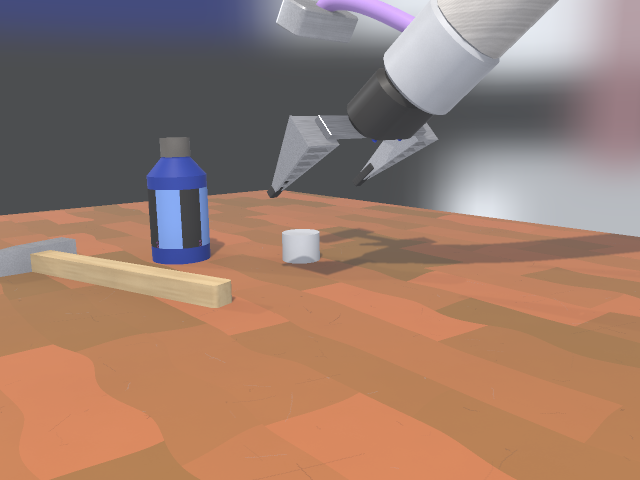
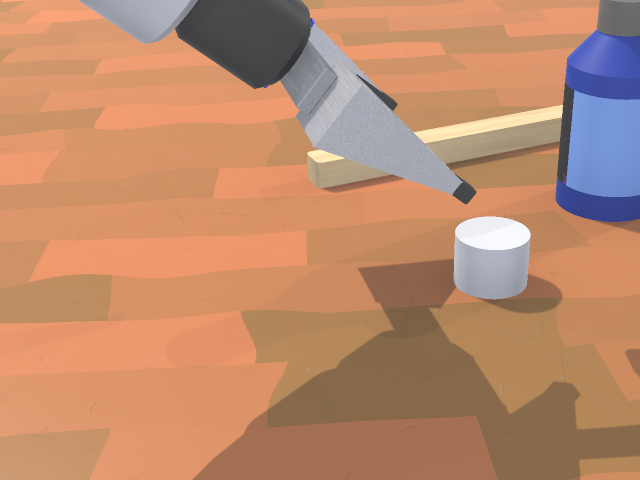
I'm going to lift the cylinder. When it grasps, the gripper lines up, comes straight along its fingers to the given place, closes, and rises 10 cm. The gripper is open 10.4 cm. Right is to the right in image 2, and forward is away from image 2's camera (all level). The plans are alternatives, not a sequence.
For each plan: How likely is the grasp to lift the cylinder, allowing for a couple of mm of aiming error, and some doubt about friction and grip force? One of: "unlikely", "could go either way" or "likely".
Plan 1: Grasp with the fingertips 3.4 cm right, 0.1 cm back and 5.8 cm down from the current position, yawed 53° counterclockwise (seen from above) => likely
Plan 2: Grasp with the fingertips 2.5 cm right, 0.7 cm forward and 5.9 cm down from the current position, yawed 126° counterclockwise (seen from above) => likely
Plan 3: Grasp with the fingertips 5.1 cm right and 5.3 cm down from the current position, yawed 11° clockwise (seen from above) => likely
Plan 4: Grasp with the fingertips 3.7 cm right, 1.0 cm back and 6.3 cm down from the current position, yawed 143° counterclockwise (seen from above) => could go either way
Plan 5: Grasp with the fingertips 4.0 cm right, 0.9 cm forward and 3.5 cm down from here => unlikely
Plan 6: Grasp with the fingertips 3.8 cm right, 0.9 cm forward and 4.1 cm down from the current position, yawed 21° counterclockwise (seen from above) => unlikely
